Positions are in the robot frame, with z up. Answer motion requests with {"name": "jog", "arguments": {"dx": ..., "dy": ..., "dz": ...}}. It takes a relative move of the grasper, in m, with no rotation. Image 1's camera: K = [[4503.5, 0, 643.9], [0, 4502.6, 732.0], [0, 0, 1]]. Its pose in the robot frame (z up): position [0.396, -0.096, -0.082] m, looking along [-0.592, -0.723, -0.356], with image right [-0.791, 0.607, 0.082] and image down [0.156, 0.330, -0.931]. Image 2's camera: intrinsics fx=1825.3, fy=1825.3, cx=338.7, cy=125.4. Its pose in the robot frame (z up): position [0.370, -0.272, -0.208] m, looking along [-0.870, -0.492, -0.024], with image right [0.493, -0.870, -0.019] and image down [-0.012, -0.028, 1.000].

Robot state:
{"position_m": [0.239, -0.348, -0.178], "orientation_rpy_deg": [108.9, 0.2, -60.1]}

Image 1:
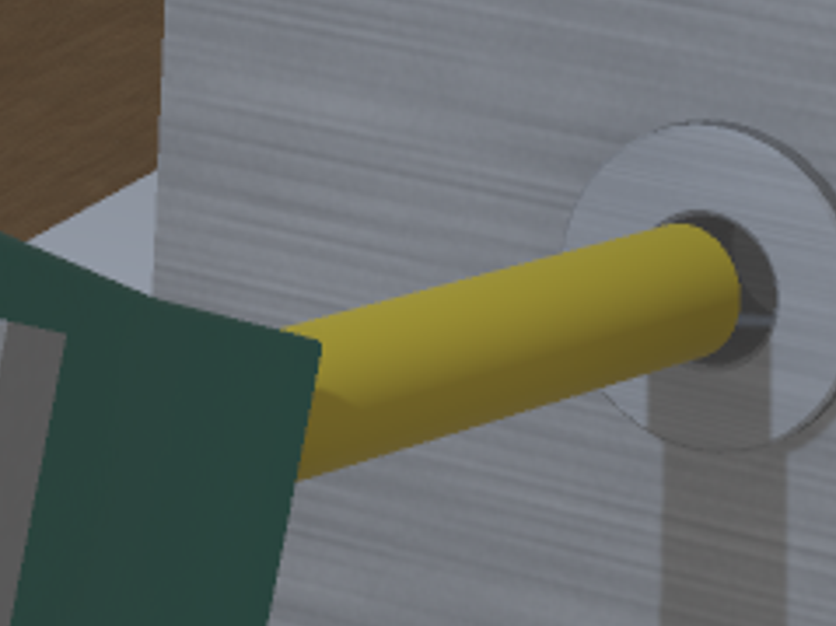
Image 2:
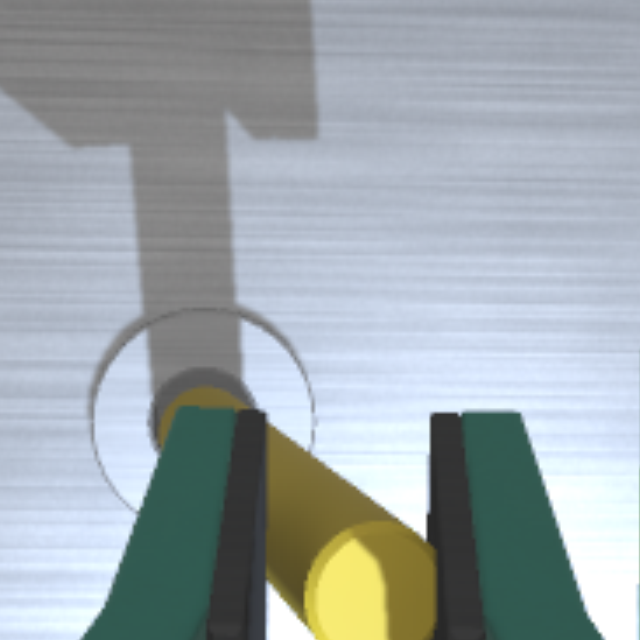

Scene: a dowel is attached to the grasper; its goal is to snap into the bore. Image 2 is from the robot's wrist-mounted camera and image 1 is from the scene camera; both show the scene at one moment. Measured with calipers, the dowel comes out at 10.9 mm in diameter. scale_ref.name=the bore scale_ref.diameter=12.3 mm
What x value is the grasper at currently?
0.239

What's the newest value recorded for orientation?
[108.9, 0.2, -60.1]

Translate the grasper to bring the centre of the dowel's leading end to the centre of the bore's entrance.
{"name": "jog", "arguments": {"dx": -0.003, "dy": -0.001, "dz": -0.001}}
